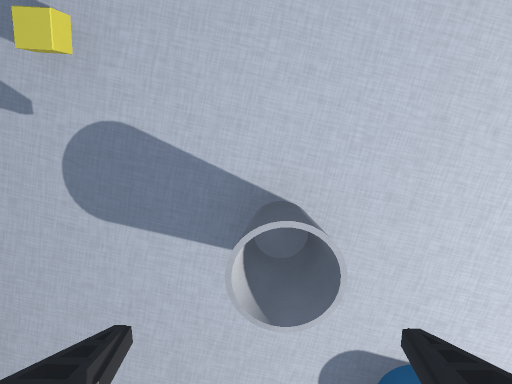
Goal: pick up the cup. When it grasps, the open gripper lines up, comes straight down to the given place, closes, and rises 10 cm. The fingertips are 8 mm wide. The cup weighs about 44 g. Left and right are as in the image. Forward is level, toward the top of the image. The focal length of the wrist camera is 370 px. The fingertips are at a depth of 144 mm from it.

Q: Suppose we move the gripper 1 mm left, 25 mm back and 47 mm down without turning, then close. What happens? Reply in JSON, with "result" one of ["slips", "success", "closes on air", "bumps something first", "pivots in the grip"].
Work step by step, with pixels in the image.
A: Open fingertips: [165, 320] and [362, 323]
Their height above the table: 81 mm
Way in: clear.
Between the pads: nothing. They close 8 mm short of it.
Answer: {"result": "closes on air"}
